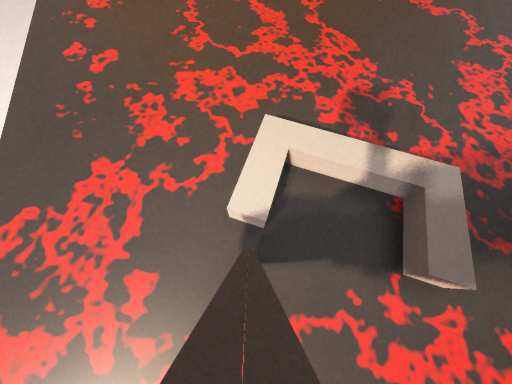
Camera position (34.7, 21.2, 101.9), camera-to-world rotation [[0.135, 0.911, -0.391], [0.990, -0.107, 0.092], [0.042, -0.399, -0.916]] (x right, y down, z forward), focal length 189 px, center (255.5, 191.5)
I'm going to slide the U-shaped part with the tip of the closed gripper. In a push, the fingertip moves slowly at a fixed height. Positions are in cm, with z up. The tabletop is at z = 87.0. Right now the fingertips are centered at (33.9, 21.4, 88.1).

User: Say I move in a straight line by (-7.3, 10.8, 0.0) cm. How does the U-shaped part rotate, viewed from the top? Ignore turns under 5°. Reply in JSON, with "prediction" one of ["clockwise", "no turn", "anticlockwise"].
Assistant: {"prediction": "clockwise"}

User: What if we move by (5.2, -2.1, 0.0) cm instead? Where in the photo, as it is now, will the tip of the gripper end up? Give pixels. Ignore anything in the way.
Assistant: (222, 362)

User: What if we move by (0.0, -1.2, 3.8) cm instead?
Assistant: (224, 258)

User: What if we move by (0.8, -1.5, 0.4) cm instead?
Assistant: (226, 275)

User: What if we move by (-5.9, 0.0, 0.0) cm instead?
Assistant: (239, 183)
